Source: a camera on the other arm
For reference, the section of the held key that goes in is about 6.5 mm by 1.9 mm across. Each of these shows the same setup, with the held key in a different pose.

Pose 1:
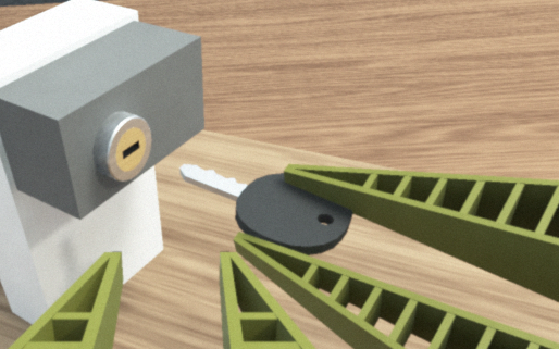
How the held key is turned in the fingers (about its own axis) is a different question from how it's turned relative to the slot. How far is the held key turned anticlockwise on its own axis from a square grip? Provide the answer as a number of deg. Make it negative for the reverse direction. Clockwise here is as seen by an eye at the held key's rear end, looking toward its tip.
-18
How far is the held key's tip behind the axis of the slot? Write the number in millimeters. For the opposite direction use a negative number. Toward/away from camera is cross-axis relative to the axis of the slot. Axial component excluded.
-1
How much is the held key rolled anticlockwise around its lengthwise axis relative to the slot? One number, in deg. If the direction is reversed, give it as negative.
-1
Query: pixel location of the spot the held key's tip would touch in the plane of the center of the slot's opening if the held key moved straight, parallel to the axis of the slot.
(128, 148)
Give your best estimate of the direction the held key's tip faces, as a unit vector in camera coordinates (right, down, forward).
[-0.85, -0.39, 0.34]
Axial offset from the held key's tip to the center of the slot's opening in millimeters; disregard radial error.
19 mm

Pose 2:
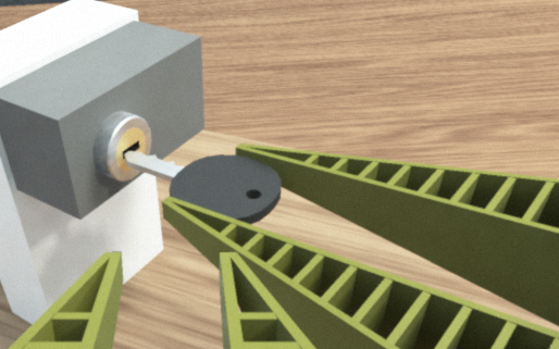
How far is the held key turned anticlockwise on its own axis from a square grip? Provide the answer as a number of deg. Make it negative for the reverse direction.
0
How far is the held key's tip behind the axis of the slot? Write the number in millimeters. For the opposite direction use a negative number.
-1
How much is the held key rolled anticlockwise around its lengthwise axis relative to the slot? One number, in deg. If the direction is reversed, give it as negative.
0
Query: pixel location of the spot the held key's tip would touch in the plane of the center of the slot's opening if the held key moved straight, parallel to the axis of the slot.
(126, 155)
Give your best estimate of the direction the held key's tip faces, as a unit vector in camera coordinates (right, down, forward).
[-0.83, -0.36, 0.43]
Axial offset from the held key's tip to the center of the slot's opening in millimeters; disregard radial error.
0 mm

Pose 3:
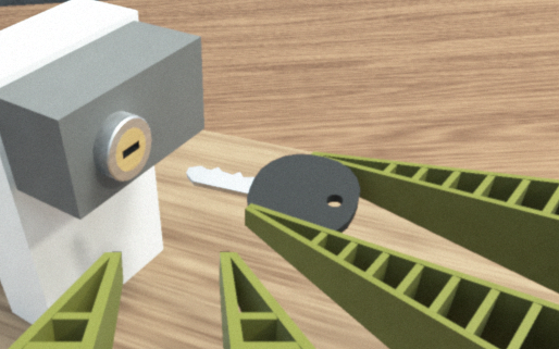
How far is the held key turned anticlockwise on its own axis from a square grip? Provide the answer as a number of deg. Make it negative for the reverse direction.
14
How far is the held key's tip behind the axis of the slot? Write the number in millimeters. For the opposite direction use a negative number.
4
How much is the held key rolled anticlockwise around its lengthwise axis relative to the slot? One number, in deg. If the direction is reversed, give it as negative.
14
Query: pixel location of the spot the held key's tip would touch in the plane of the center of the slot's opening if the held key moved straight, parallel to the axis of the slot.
(138, 153)
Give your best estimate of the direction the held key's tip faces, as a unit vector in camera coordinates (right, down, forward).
[-0.91, -0.26, 0.33]
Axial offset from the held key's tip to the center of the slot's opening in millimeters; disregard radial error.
18 mm

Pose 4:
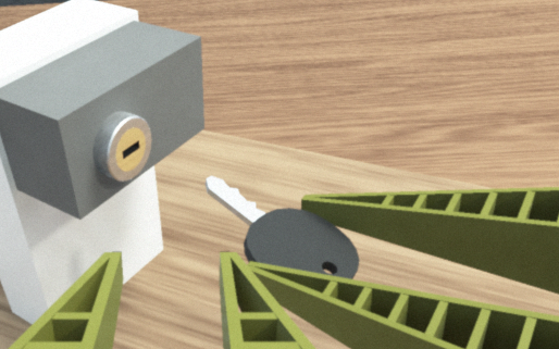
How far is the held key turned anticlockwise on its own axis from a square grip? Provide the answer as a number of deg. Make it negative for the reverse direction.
-3
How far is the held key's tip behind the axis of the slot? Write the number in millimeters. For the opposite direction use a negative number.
3
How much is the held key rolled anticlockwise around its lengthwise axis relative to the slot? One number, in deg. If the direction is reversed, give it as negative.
-5
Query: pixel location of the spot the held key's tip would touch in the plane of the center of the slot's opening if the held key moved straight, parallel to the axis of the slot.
(137, 153)
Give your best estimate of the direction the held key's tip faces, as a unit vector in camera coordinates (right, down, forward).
[-0.70, -0.61, 0.36]
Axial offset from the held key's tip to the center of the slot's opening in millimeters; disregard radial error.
25 mm

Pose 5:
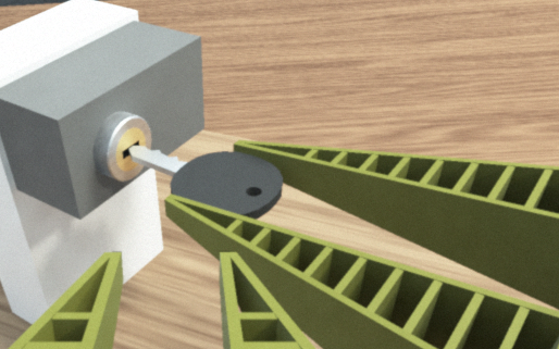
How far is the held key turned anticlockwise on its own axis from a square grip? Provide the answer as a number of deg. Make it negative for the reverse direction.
0
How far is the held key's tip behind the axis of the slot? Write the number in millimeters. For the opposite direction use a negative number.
0
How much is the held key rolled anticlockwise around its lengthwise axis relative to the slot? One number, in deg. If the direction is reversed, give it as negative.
0
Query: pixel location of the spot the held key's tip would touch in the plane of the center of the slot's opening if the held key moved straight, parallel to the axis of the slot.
(131, 149)
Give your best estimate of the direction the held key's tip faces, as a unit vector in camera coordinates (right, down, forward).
[-0.80, -0.39, 0.46]
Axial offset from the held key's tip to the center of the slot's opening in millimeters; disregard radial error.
0 mm

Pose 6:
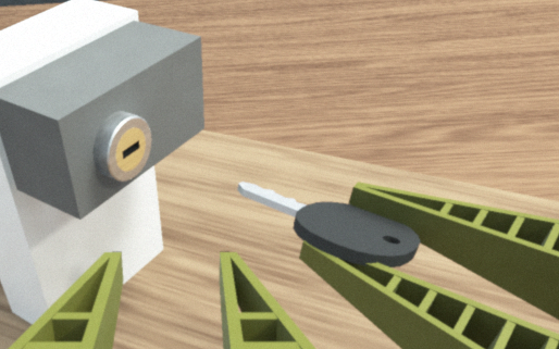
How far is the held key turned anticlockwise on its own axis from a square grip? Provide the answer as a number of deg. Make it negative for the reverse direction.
-18
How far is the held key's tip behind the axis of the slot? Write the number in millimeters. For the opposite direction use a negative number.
1
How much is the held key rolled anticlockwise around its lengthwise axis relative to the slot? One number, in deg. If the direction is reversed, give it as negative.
-18
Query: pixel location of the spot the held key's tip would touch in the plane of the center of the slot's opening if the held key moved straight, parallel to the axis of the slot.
(135, 146)
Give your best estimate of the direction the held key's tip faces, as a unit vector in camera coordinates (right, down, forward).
[-0.78, -0.41, 0.47]
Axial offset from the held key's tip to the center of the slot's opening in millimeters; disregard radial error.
36 mm
